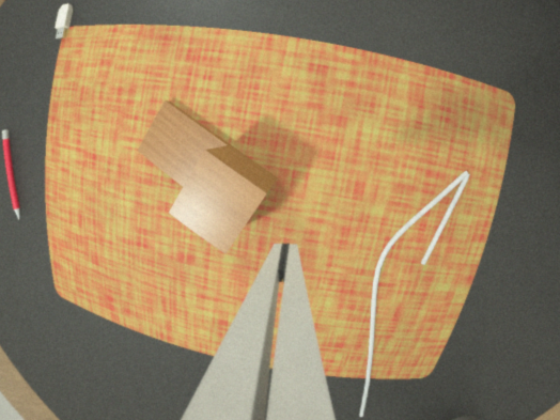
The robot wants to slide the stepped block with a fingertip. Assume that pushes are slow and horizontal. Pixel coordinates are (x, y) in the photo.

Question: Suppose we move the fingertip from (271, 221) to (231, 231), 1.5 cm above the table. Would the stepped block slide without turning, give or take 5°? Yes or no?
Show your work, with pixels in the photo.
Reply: In the photo, it goes mostly left.
The center of mass is at (217, 184). Projected to the push's height, it's at (222, 181).
The push's line passes below the center of mass.
Pushing left, below the center of mass, turns it clockwise.
Answer: No
